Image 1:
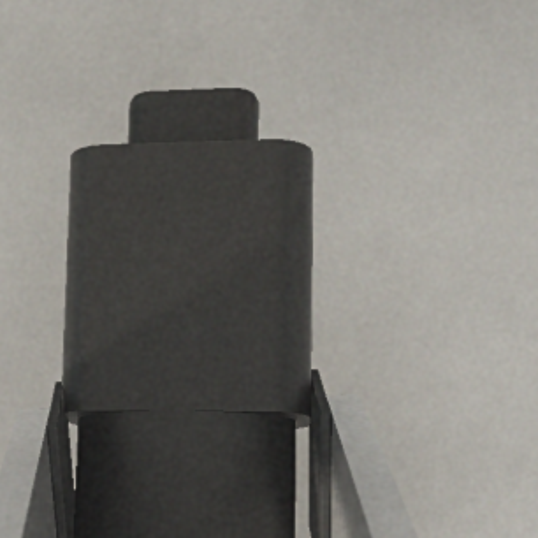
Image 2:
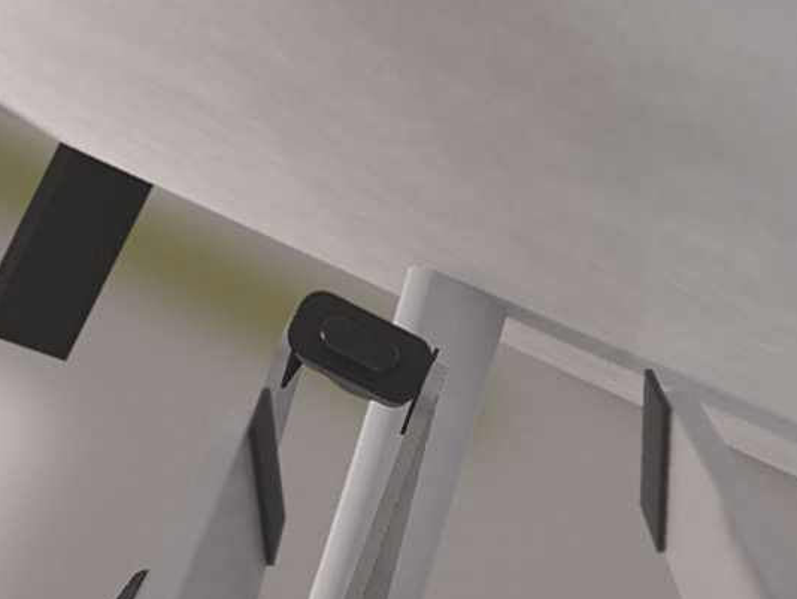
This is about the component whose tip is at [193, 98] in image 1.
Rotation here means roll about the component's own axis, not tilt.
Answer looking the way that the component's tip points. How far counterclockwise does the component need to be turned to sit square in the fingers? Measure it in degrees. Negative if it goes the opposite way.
-5
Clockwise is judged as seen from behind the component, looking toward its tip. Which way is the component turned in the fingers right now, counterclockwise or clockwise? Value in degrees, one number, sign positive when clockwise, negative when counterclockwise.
-5
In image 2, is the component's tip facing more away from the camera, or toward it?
toward
